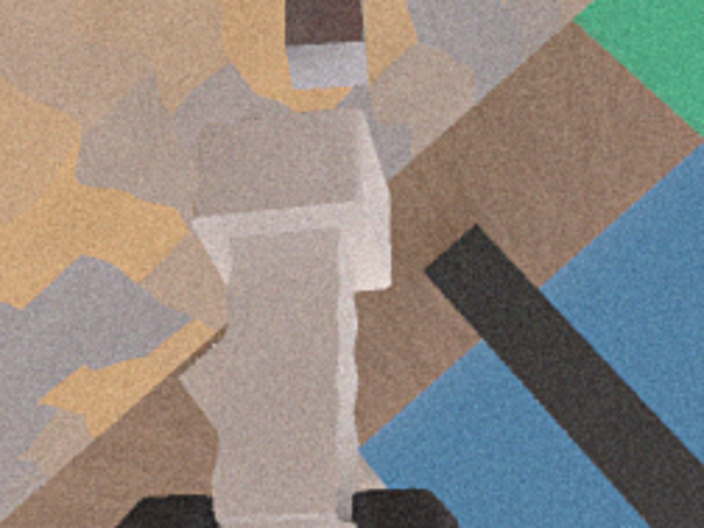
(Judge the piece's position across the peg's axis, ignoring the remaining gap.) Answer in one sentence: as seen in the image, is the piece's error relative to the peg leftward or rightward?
Its error is leftward.
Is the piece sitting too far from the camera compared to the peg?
Yes
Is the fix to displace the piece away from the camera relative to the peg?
No
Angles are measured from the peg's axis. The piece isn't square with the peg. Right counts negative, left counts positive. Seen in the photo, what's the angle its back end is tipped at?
2°
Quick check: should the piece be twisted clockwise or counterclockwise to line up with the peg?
clockwise
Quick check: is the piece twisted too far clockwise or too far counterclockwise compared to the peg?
counterclockwise
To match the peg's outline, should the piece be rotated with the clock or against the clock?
with
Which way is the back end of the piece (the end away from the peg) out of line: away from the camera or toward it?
Toward it
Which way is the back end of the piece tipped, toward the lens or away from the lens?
Toward the lens
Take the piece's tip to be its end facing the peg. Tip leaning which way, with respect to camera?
Away from the camera.
